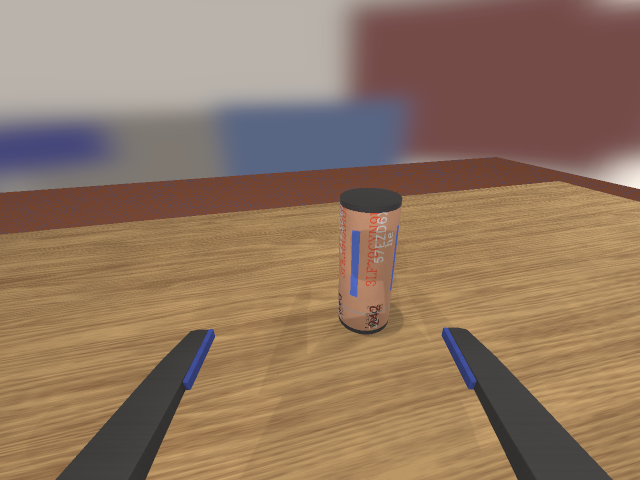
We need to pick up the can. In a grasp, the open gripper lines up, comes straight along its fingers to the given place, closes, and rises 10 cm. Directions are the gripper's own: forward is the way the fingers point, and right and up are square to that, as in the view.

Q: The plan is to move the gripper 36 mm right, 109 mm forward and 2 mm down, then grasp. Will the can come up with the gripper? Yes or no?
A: No

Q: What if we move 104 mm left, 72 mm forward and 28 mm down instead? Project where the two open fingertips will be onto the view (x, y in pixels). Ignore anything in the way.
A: (120, 290) and (260, 289)

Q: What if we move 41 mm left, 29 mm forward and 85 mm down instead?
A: (194, 391) and (345, 390)
